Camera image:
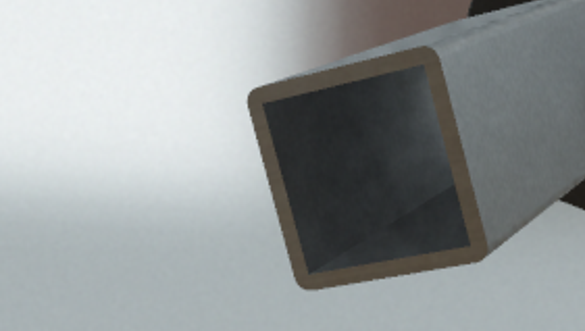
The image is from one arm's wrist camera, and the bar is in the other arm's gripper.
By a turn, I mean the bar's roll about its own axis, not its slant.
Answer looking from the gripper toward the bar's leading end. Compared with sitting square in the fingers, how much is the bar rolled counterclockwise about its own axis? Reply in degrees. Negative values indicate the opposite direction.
-7
